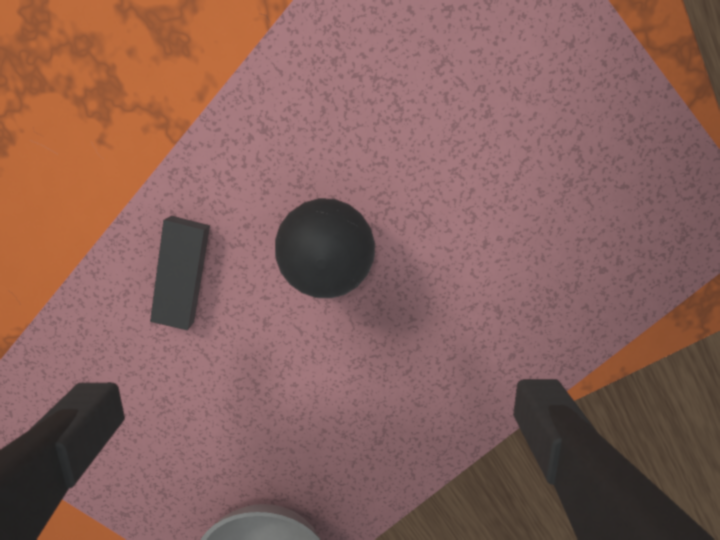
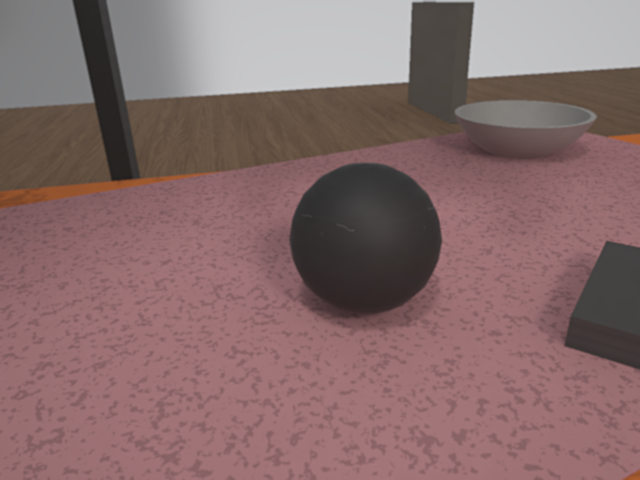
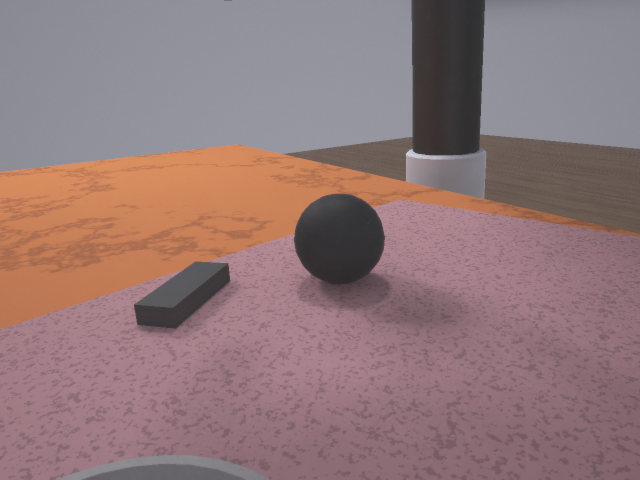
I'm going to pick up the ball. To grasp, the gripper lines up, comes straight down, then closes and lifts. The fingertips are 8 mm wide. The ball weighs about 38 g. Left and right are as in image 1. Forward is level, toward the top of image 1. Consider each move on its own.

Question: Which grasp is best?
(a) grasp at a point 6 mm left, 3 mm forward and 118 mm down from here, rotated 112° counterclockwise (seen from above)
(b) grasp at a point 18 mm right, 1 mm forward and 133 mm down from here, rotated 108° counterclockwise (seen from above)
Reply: (a)
